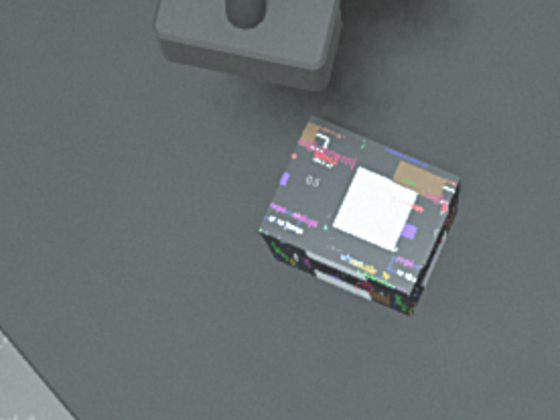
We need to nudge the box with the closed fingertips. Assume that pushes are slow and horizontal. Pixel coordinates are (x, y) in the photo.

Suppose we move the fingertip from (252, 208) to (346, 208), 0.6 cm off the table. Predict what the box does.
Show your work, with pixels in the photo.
In the photo, it goes mostly right.
The center of mass is at (363, 220). Projected to the push's height, it's at (366, 233).
The push's line passes above the center of mass.
Pushing right, above the center of mass, turns it clockwise.
Answer: It slides, and turns clockwise by about 30° (seen from above).
